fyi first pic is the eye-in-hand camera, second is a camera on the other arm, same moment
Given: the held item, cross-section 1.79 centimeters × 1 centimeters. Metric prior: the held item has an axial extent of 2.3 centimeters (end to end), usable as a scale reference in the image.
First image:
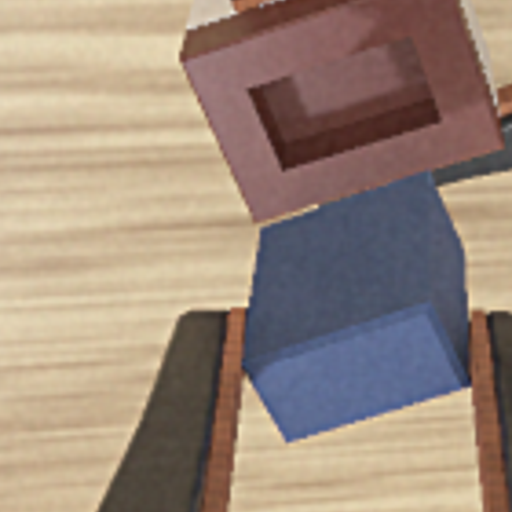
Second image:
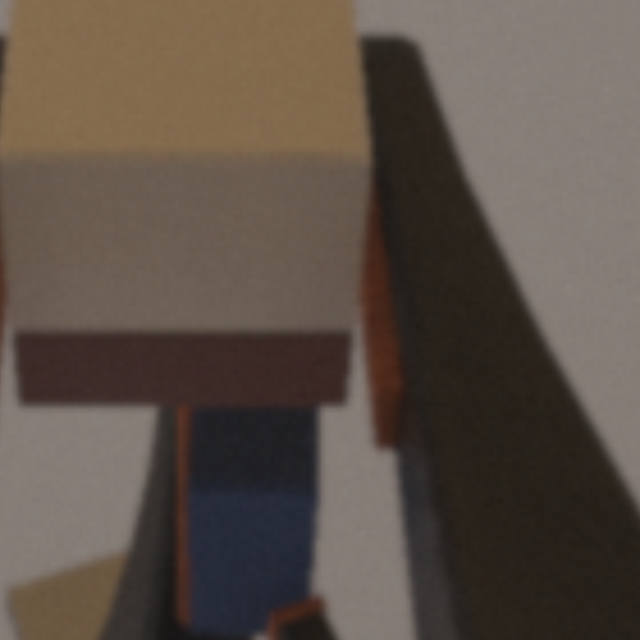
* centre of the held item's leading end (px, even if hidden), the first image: (363, 234)
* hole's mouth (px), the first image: (345, 105)
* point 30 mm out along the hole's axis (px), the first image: (340, 255)
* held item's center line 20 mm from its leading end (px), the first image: (356, 357)
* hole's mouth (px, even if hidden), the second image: (182, 239)
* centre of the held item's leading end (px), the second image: (257, 388)
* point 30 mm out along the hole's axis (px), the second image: (182, 478)
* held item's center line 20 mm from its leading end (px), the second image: (253, 523)
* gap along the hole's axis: 17.5 mm
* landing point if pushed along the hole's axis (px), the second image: (264, 239)
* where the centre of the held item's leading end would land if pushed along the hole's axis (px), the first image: (363, 150)

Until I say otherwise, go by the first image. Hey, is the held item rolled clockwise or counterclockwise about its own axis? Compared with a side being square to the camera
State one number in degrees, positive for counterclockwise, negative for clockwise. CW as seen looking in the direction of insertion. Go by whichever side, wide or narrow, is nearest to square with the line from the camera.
+25.5

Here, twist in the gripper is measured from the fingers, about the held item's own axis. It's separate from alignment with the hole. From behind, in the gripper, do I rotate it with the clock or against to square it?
with

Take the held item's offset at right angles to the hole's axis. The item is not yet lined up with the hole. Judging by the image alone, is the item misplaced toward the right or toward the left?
Toward the right

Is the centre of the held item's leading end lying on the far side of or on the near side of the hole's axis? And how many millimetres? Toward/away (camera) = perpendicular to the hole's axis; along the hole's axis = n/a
far side, 5.5 mm

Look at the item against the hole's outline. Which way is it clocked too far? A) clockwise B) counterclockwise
B

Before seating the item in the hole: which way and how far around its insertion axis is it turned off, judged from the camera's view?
counterclockwise 3.5°

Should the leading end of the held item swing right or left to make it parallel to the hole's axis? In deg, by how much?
left, 1.5°

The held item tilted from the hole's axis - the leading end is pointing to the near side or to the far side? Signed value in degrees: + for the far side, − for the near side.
-1.1

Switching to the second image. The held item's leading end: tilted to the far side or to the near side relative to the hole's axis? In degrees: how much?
near side, 1.8°
